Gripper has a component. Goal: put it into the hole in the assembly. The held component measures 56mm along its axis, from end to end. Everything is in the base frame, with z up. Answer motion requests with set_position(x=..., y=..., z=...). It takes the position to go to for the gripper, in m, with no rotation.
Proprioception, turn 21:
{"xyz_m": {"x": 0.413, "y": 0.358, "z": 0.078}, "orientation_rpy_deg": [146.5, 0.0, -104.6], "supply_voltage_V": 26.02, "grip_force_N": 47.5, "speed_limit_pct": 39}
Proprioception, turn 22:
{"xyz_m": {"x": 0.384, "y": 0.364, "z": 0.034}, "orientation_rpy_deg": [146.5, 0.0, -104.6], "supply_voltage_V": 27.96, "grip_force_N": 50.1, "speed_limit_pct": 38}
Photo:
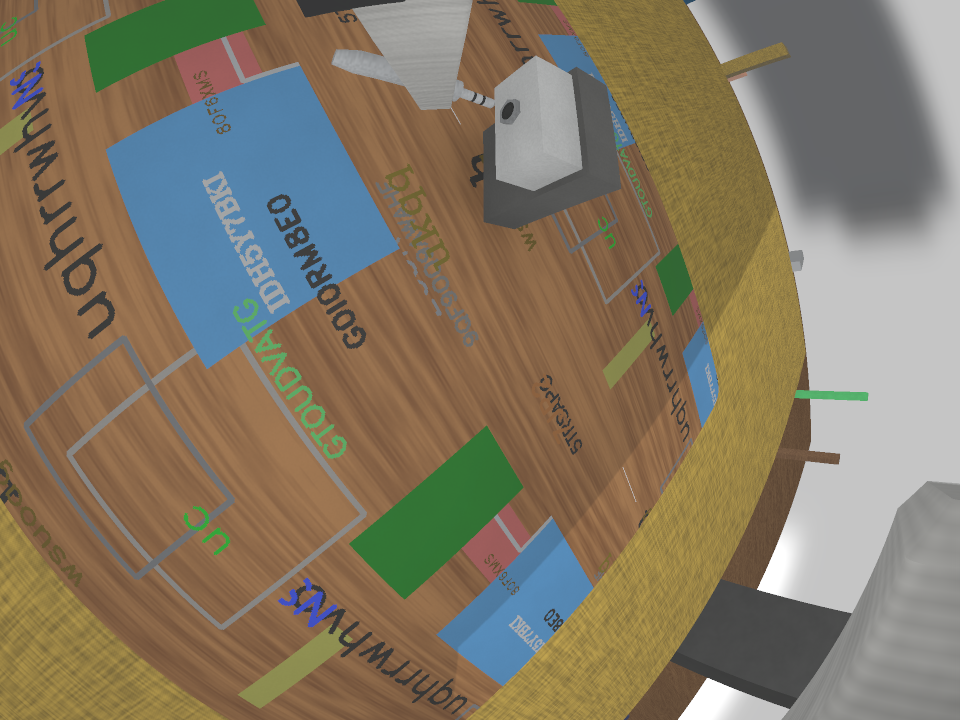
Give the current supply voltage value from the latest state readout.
27.96 V

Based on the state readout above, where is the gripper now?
{"x": 0.384, "y": 0.364, "z": 0.034}

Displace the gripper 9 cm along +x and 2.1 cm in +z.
set_position(x=0.474, y=0.364, z=0.055)

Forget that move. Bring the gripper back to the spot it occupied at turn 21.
set_position(x=0.413, y=0.358, z=0.078)
